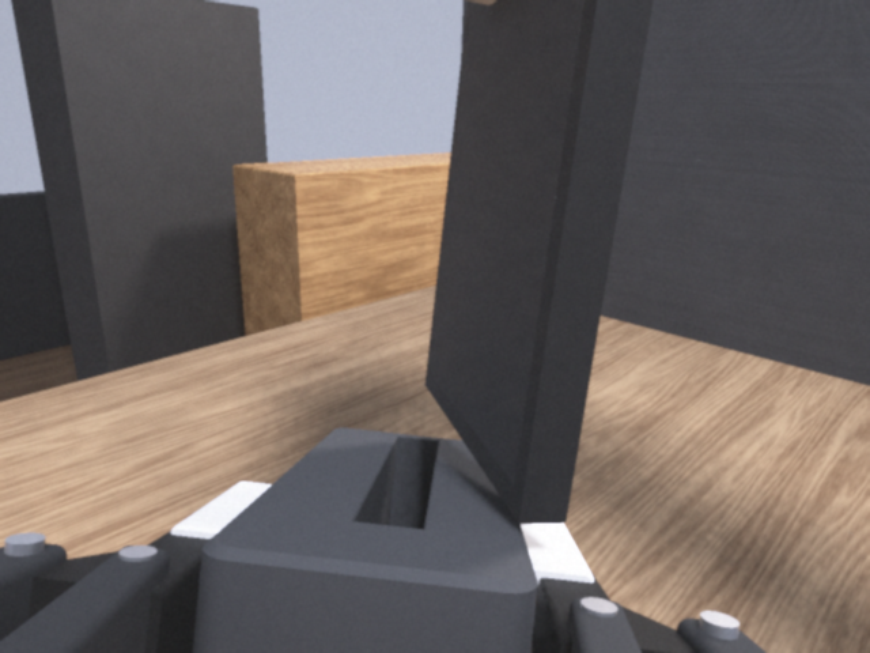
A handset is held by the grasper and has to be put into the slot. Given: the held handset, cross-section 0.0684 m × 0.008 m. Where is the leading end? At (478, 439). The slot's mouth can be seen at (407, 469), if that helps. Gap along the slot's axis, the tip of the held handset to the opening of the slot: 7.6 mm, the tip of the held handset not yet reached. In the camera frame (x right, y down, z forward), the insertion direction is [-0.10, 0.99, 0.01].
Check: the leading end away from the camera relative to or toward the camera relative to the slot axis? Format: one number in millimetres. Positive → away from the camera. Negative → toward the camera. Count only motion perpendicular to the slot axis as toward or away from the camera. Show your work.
Leading end at (478, 439), slot at (407, 469)
Gap along the axis ≈ 7.6 mm
Pushed straight in, it lands at (474, 475)
Its miss has a component of 1.4 px away from the camera
Scale that way ≈ 1.16 px/mm
Offset = 1.4 / 1.16 = 1.2 mm
=> 1.2

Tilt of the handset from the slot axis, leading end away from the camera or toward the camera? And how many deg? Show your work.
If it were straight, the handset would be seen about 80° from end-on
It's seen about 69° from end-on
Its back end leans 80 - 69 = 11° toward the camera, so its leading end points away from the camera
=> 11° away

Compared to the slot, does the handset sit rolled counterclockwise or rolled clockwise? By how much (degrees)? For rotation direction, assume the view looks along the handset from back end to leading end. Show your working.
Across its leading end, its midline runs from (462, 439) to (494, 439)
Matched to the slot, that would run from (461, 437) to (495, 441)
So it's rolled about 17° counterclockwise
=> 17° counterclockwise

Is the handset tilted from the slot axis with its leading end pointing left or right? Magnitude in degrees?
1° left

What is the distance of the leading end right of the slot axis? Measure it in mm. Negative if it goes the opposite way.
14.0

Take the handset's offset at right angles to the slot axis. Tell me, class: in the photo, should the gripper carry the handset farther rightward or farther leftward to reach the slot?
It should carry it farther leftward.

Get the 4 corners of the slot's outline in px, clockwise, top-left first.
(398, 435), (439, 440), (424, 528), (353, 520)

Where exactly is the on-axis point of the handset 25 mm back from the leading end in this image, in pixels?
(493, 322)

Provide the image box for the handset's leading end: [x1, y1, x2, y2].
[426, 387, 561, 524]

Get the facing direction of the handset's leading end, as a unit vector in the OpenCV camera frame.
[-0.11, 0.97, 0.21]

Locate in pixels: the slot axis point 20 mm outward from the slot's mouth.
(417, 373)

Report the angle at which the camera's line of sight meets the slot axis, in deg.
76

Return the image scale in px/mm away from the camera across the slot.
1.2

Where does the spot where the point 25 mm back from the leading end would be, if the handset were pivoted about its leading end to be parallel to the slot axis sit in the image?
(490, 319)
